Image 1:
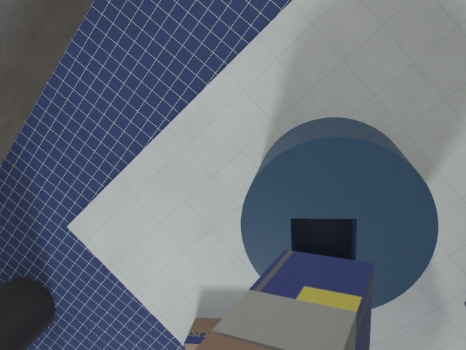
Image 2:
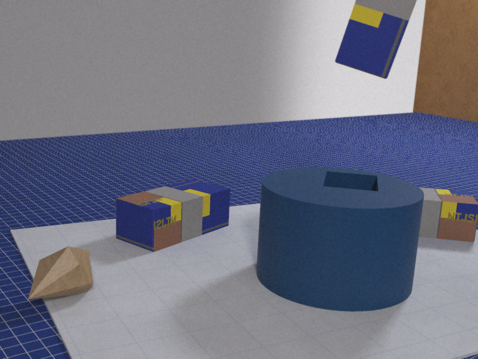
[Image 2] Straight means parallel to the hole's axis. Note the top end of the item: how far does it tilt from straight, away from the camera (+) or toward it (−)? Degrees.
-5°

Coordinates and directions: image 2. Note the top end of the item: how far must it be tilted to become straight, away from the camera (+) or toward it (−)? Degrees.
5°

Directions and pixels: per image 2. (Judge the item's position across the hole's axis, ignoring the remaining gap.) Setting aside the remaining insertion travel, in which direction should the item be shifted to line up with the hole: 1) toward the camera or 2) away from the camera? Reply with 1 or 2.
2

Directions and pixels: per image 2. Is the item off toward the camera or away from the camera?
toward the camera

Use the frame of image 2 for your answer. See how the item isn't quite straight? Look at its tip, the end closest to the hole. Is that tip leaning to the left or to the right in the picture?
Left
